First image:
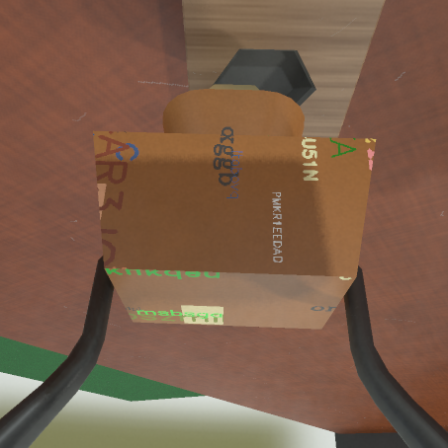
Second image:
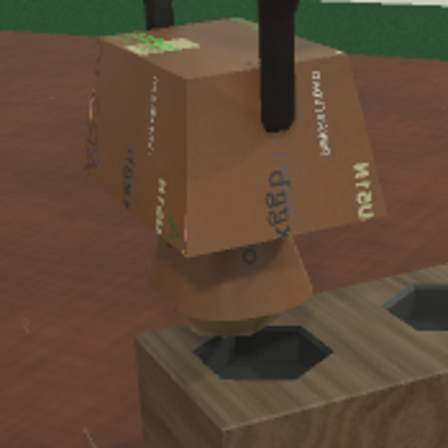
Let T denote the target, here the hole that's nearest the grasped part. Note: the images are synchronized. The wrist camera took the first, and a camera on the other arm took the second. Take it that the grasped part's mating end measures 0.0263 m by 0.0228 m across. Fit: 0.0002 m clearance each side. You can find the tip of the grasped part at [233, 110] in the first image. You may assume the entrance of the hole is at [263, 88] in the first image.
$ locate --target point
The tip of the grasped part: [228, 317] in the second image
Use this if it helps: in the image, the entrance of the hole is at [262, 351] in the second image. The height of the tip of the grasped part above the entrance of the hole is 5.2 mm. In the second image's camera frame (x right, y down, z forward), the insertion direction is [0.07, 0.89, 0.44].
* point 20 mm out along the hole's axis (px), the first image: [265, 142]
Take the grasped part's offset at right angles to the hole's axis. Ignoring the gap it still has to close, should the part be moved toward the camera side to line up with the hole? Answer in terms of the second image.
Yes
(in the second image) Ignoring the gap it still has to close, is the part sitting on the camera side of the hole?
No
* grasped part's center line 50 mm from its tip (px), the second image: [217, 77]
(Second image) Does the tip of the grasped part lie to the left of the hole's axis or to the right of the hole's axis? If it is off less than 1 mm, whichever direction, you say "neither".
left
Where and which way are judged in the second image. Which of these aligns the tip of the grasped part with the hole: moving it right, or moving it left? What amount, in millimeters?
right, 6.6 mm
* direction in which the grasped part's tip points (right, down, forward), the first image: [0.04, -0.84, 0.54]
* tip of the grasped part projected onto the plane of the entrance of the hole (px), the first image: [233, 97]
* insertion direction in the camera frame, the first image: [0.04, -0.84, 0.54]
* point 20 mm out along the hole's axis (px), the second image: [259, 260]
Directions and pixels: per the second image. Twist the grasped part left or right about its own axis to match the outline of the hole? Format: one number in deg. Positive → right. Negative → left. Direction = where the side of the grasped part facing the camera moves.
0
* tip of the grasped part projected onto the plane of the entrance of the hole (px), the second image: [230, 339]
